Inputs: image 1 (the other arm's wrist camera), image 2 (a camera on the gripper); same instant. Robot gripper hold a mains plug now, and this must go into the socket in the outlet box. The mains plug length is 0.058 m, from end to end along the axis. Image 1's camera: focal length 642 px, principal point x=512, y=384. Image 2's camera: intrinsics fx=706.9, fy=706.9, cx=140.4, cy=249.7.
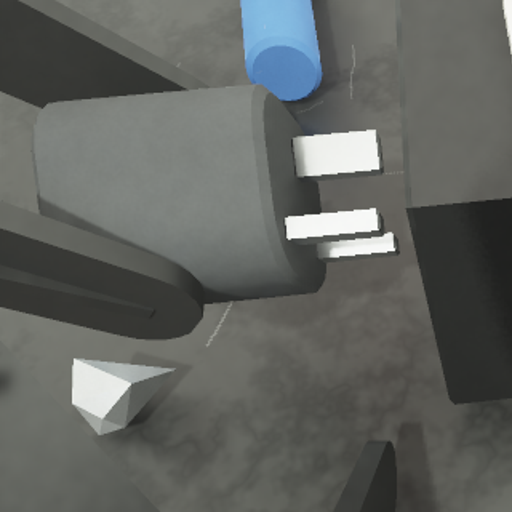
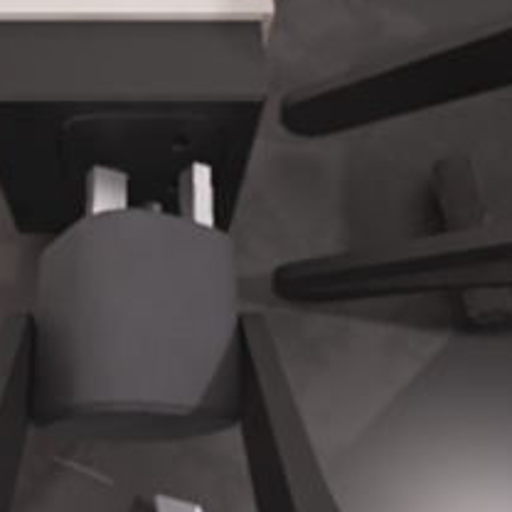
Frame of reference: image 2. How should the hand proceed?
Roll the mains plug 29° counterclockwise, as seen from its tail end. Move the mains plug 1.6 mm right and 5.2 mm farther from the camera. Then push it straight in.
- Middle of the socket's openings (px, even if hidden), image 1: x=421, y=208
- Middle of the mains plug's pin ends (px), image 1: x=385, y=188
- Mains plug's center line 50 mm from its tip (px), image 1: x=141, y=212
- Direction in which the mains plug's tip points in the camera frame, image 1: [0.99, -0.11, 0.04]
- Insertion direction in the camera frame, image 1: [0.99, -0.11, 0.04]
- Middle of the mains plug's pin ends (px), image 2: x=135, y=179
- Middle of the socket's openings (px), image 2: x=141, y=165
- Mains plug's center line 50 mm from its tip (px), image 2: x=134, y=389
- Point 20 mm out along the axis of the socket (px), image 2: x=141, y=239
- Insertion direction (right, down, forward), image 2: [0.00, -0.92, 0.39]
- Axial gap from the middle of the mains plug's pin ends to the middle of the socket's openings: 6.8 mm
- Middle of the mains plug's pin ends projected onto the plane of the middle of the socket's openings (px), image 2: x=135, y=154
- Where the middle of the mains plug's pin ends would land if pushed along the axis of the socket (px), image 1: x=417, y=185
